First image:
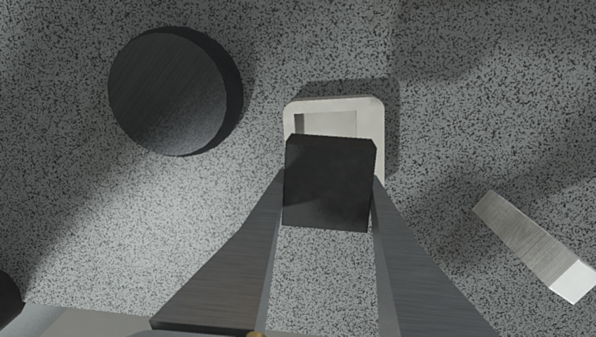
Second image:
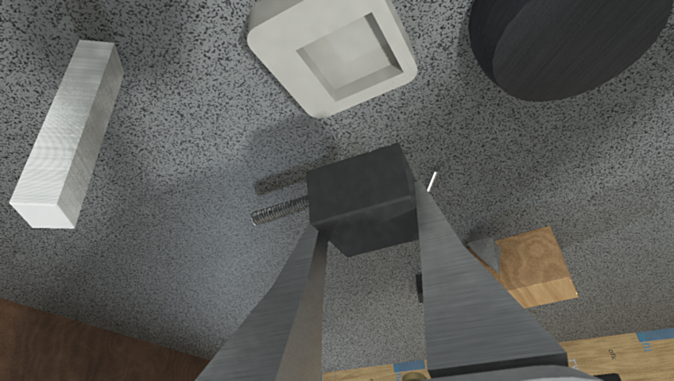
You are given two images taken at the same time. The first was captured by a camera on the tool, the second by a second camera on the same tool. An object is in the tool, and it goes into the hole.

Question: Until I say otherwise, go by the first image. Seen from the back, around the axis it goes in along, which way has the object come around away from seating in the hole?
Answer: Clockwise
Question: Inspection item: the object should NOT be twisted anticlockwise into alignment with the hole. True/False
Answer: False
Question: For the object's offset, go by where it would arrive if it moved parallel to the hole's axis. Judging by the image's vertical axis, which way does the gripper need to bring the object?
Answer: Down
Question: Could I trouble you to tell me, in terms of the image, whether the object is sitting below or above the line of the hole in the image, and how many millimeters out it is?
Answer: Above, 1.0 mm
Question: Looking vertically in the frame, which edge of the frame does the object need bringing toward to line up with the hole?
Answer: The bottom edge
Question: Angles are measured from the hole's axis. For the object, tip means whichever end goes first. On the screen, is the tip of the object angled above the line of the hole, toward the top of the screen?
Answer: No
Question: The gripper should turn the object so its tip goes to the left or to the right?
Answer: So the tip goes to the left.
